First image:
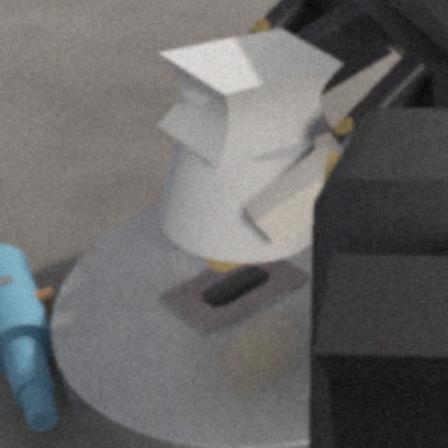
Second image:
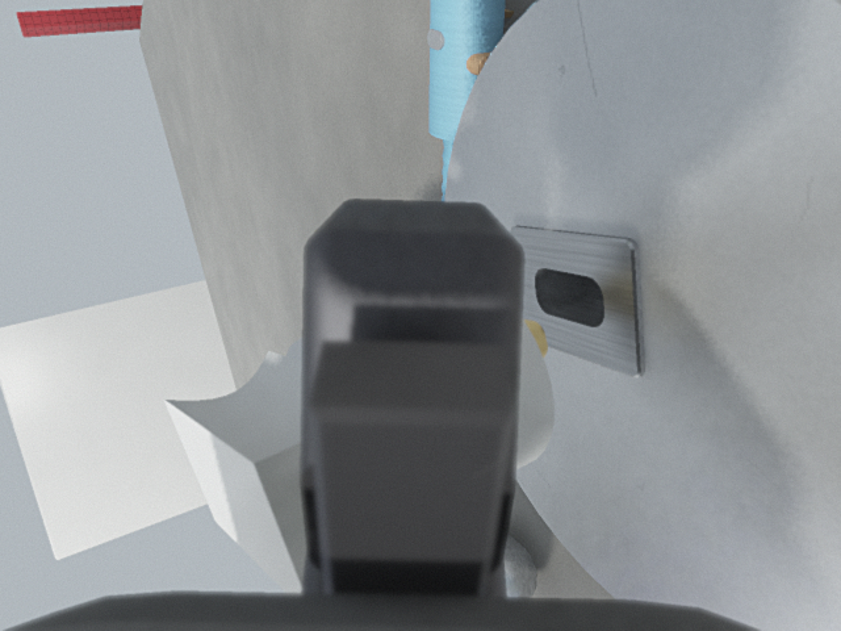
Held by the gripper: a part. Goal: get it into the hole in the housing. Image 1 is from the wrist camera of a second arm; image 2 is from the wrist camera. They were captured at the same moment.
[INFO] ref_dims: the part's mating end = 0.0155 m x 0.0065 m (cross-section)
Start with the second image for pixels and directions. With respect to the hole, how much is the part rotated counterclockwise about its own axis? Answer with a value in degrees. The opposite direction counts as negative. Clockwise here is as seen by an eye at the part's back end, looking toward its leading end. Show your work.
Across its leading end, its midline runs from [509, 317] to [517, 351]
Matched to the hole, that would run from [509, 317] to [516, 351]
So it's rolled about 2° counterclockwise
Final answer: 2
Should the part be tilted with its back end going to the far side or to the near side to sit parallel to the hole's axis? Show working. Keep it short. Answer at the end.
If it were straight, the part would be seen about 58° from end-on
It's seen about 52° from end-on
Its back end leans 58 - 52 = 6° to the near side, so its leading end points to the far side
Final answer: Far side
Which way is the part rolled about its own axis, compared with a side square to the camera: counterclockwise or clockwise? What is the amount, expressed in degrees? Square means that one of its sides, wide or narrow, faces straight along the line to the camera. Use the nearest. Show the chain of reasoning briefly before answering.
Across its leading end, its midline runs from [509, 317] to [517, 351]
Square to the camera, that would run from [503, 318] to [522, 350]
So it's rolled about 27° clockwise
Final answer: 27 deg clockwise
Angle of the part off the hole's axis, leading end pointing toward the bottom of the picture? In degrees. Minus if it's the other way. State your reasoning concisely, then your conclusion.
Leading end at [513, 334]
50 mm back along its center line: [238, 493]
If it were straight, that would be at [208, 435]
The difference has a component of 61.8 px toward the bottom of the picture
At about 7.78 px/mm, that's 61.8 / 7.78 = 7.9 mm
Its back end leans asin(7.9 / 50) = 9° that way, so its leading end points toward the top of the picture
Final answer: -9
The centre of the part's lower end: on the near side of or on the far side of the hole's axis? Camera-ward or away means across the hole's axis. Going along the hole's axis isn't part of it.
Far side
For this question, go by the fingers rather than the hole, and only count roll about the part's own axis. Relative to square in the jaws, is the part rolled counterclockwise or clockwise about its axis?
Counterclockwise
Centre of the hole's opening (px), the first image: [235, 286]
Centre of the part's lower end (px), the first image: [236, 257]
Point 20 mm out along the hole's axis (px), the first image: [224, 219]
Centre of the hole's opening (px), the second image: [567, 296]
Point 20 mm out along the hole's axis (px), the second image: [468, 327]
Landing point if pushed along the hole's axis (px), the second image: [566, 316]
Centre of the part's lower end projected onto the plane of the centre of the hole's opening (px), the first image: [242, 294]
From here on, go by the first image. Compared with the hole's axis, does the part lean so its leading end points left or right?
Left
